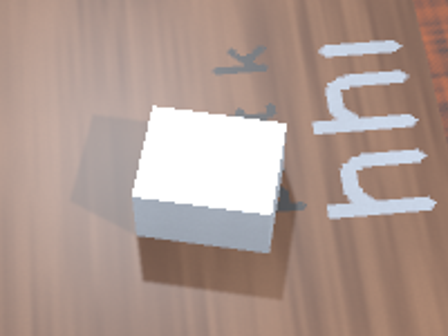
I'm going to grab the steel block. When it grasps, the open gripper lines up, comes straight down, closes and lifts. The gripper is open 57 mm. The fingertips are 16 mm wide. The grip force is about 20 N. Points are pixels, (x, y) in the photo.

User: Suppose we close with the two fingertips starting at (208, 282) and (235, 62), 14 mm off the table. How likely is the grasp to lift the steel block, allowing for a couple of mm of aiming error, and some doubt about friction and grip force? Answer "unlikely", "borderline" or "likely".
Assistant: borderline
